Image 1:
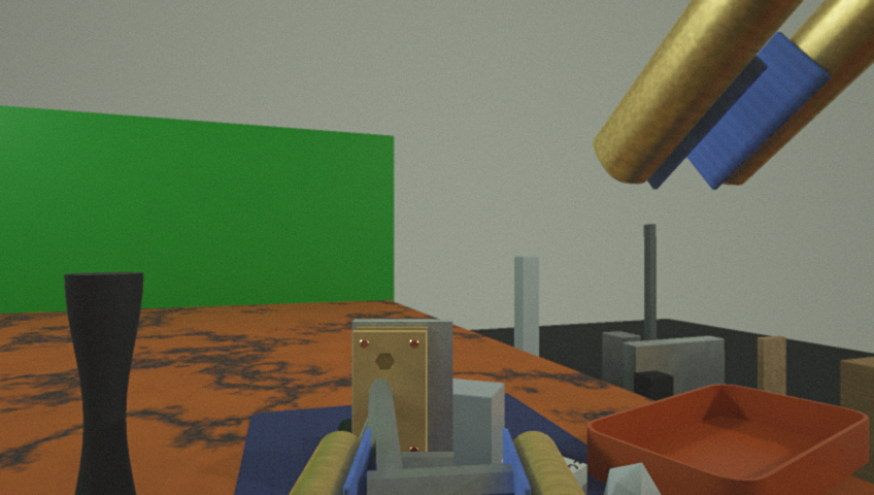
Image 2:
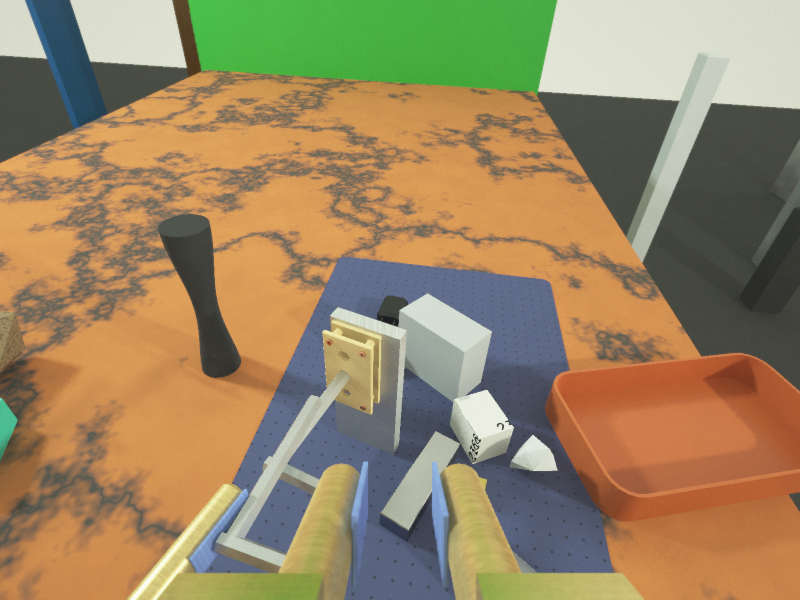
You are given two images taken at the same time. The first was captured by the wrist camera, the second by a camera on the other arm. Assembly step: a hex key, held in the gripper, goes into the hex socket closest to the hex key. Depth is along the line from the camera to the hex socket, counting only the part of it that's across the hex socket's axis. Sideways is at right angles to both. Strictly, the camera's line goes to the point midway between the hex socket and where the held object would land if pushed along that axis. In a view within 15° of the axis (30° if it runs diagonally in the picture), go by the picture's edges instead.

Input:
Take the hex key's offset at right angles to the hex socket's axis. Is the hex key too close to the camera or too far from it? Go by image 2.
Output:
Too far
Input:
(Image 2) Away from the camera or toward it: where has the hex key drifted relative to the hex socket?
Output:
Away from it
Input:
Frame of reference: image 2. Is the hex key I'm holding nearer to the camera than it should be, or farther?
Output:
It's farther than it should be.
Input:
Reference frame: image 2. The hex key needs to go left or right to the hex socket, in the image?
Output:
Left
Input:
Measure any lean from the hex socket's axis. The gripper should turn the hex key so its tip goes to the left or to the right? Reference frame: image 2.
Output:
So the tip goes to the right.
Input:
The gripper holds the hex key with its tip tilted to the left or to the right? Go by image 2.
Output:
The tip is tilted to the left.
